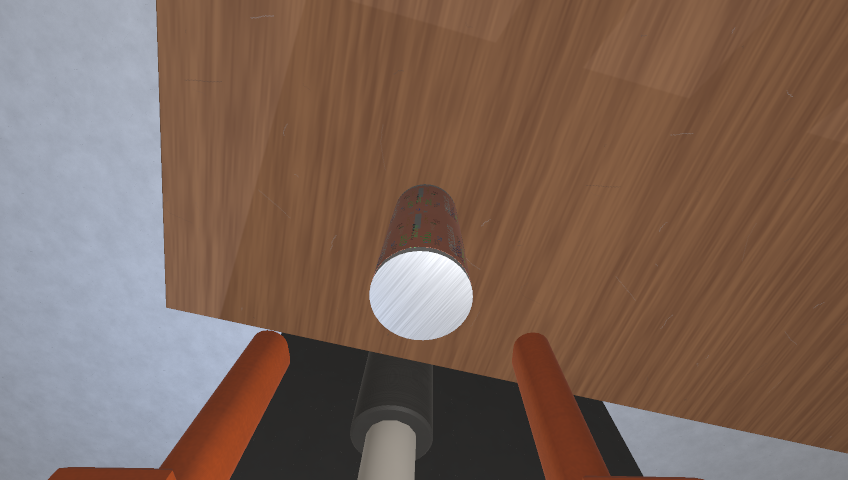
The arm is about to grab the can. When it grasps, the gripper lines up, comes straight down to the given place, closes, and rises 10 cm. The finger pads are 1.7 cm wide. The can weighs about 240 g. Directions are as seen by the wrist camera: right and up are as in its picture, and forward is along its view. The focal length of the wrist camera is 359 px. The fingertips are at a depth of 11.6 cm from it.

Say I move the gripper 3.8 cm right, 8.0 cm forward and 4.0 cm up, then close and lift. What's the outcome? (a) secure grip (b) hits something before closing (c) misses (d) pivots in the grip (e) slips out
b

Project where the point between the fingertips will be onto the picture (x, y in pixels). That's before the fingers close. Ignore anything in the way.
(480, 232)

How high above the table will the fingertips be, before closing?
11.0 cm
